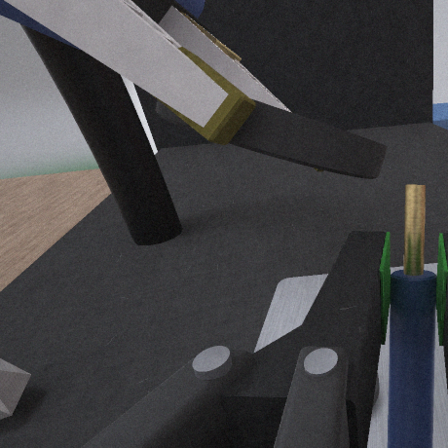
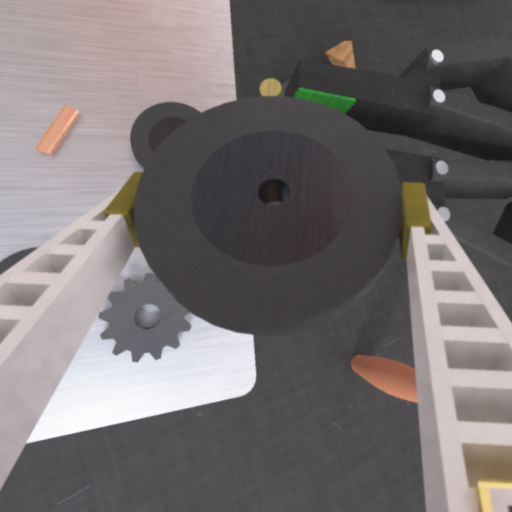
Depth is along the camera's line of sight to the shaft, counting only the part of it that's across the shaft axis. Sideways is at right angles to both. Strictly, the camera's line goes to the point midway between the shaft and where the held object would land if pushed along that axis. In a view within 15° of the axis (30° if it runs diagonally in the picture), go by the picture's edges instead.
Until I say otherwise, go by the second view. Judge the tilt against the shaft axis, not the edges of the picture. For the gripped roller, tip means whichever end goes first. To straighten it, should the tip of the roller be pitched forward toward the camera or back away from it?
The tip should be pitched back away from the camera.
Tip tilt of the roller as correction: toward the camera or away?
As correction, the tip should be tilted 12.2° away from the camera.
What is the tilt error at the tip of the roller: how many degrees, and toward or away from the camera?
12.2° toward the camera
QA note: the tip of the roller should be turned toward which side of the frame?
Right
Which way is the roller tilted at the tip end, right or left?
Left
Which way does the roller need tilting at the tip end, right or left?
Right
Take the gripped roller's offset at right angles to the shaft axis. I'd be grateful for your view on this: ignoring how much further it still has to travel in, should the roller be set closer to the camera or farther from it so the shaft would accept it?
farther
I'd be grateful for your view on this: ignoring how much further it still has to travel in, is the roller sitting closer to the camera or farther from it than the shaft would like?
closer
